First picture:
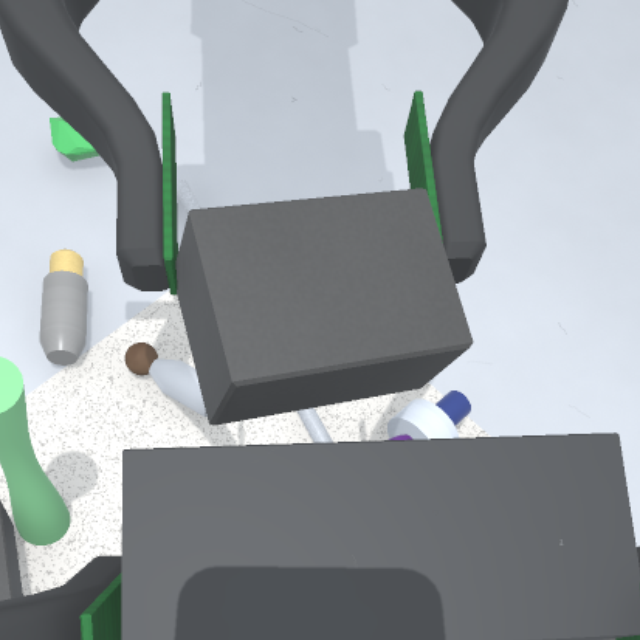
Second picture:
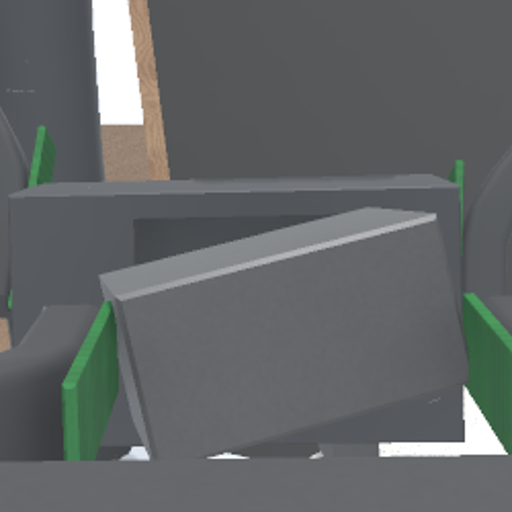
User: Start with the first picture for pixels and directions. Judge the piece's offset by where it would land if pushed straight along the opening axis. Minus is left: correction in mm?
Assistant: -4 mm
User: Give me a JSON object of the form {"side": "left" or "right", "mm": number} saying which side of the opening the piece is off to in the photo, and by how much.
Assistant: {"side": "right", "mm": 4}
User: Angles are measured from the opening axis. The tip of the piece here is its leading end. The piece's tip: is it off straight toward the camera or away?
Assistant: Away, by 5°.
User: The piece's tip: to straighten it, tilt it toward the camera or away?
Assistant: Toward, by 5°.
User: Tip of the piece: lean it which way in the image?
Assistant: Left
